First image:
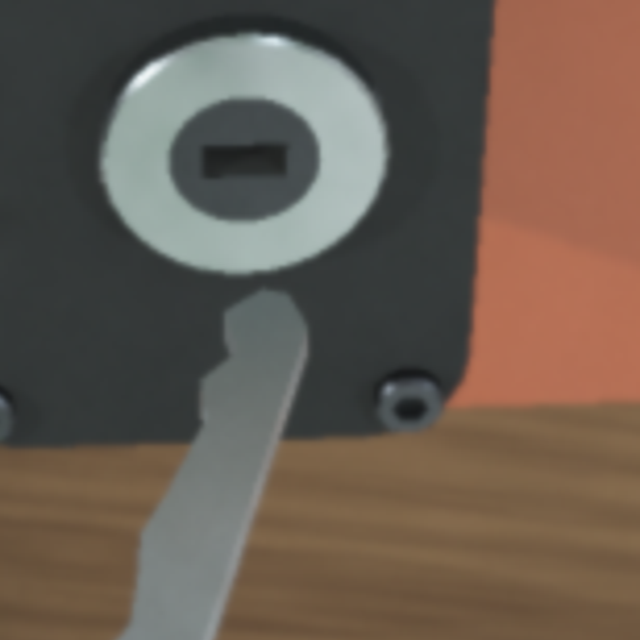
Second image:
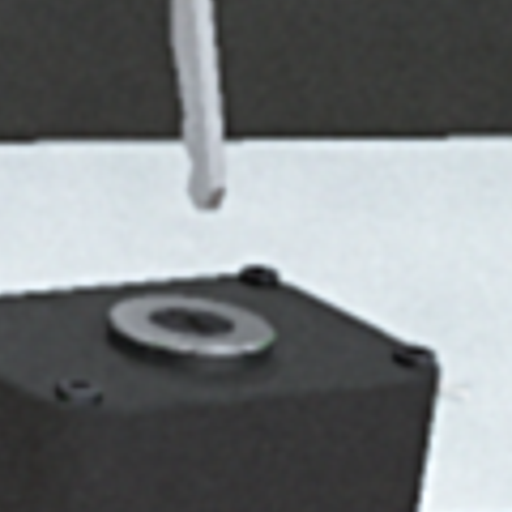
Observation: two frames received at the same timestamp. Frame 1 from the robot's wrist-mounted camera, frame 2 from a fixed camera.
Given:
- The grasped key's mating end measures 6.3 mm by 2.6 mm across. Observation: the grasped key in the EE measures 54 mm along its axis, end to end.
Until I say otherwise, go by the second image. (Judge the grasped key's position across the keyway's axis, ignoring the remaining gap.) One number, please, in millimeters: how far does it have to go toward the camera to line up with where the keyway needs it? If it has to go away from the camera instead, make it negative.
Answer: -2 mm
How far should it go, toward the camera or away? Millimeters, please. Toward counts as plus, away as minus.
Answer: -2 mm
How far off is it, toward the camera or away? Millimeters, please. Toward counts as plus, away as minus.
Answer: +2 mm
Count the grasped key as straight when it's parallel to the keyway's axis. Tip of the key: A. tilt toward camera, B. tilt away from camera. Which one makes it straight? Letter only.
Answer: B
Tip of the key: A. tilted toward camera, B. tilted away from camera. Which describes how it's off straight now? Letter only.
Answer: A
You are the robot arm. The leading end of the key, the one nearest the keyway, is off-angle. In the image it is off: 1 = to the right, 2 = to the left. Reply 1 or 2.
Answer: 1
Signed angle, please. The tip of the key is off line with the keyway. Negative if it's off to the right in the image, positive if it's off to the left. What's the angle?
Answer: -13°
